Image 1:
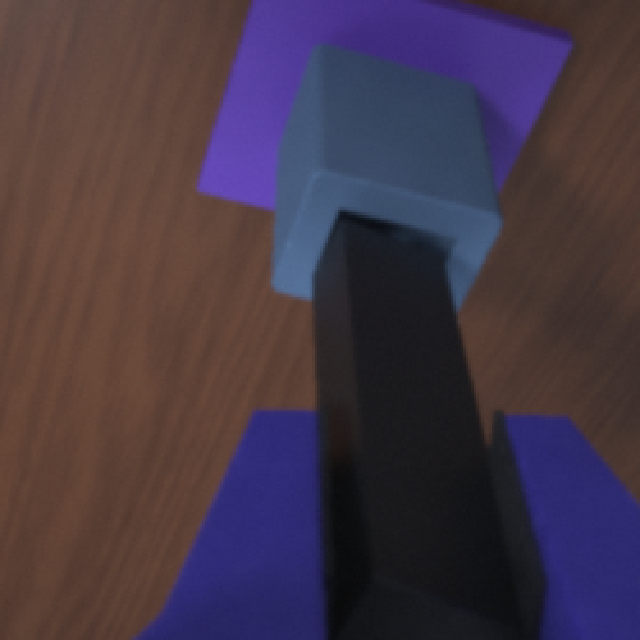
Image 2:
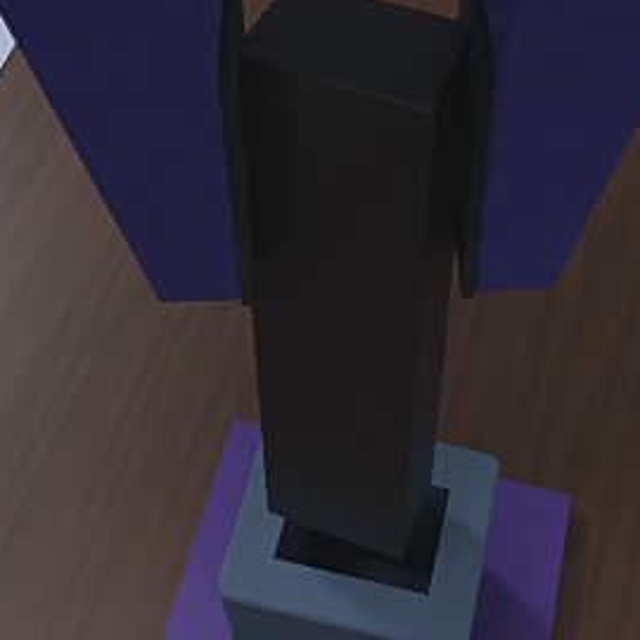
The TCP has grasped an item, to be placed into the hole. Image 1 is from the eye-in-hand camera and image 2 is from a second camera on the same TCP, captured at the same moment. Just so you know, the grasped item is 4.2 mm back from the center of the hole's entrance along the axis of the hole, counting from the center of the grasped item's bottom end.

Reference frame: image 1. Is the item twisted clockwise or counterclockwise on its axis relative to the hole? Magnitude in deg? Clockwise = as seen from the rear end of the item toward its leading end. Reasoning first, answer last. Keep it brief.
Across its leading end, its midline runs from (326, 246) to (427, 285)
Matched to the hole, that would run from (324, 252) to (430, 280)
So it's rolled about 7° clockwise
Final answer: Clockwise, 7 degrees
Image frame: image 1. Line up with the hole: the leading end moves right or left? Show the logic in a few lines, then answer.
Leading end at (377, 266), hole at (384, 256)
Gap along the axis ≈ 4.2 mm
Pushed straight in, it lands at (376, 247)
Its miss has a component of 7.8 px left
Scale that way ≈ 7.35 px/mm
Offset = 7.8 / 7.35 = 1.1 mm
Final answer: Right
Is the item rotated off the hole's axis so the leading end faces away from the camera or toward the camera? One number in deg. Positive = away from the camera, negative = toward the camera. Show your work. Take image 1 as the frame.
Leading end at (377, 266)
50 mm back along its center line: (410, 515)
If it were straight, that would be at (396, 567)
The difference has a component of 46.4 px toward the camera
At about 6.41 px/mm, that's 46.4 / 6.41 = 7.2 mm
Its rear end leans asin(7.2 / 50) = 8° that way, so its leading end points away from the camera
Final answer: +8
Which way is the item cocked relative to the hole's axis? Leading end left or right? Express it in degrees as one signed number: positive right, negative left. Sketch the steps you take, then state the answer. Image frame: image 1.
Leading end at (377, 266)
50 mm back along its center line: (410, 515)
If it were straight, that would be at (396, 567)
The difference has a component of 17.0 px right
At about 10.04 px/mm, that's 17.0 / 10.04 = 1.7 mm
Its rear end leans asin(1.7 / 50) = 2° that way, so its leading end points left
Final answer: -2
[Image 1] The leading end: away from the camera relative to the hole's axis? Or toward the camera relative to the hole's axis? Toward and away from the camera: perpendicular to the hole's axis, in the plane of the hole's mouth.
Toward
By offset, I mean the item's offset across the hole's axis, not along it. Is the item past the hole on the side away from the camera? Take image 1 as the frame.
No
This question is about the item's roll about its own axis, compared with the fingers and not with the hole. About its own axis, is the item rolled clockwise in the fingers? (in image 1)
Yes
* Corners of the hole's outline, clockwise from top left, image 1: (339, 208), (458, 238), (427, 301), (313, 273)
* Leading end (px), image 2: (351, 496)
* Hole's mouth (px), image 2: (363, 523)
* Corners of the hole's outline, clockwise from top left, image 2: (302, 455), (450, 489), (428, 595), (273, 558)
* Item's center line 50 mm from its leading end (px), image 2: (354, 188)
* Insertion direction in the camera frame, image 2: [-0.03, 0.60, 0.80]
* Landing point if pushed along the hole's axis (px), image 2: (351, 509)
